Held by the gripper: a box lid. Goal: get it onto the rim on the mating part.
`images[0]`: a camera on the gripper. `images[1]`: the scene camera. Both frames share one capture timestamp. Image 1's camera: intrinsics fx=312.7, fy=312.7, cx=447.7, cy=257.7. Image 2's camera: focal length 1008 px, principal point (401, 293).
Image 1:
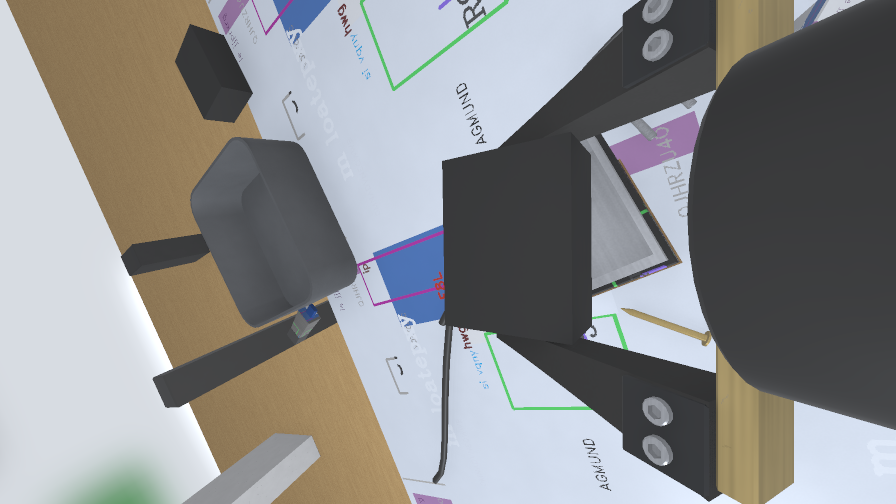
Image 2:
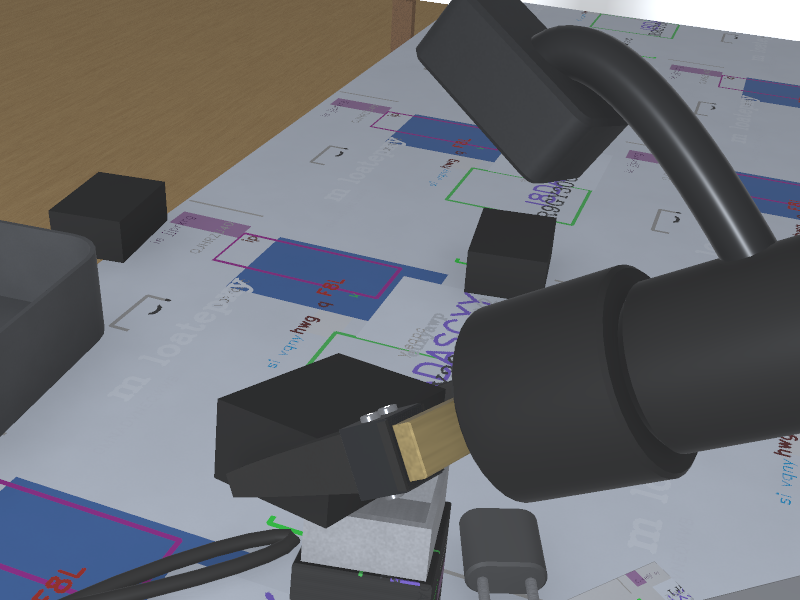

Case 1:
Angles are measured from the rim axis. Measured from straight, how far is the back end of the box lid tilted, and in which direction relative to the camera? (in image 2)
2°, toward the camera
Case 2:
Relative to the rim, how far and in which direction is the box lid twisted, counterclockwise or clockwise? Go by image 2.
It's twisted 26° clockwise.
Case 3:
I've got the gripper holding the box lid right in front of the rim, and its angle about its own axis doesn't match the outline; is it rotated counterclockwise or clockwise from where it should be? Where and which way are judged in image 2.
It's rotated 26° clockwise from where it should be.
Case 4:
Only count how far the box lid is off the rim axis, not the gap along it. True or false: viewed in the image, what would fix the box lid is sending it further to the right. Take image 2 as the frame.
True
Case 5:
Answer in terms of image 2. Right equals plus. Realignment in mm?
18 mm
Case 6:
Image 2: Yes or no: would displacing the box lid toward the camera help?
Yes
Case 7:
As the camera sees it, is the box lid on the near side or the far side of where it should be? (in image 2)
the far side
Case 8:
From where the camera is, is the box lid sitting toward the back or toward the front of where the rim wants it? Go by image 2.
back
